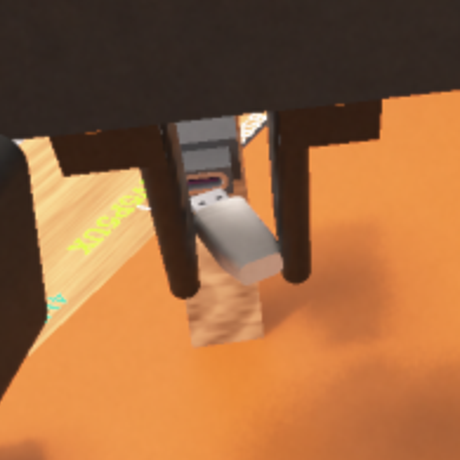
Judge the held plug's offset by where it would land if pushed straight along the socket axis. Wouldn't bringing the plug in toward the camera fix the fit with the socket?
No
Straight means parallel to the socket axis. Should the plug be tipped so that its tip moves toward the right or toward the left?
Its tip should move toward the right.
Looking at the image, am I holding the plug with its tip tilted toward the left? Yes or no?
Yes
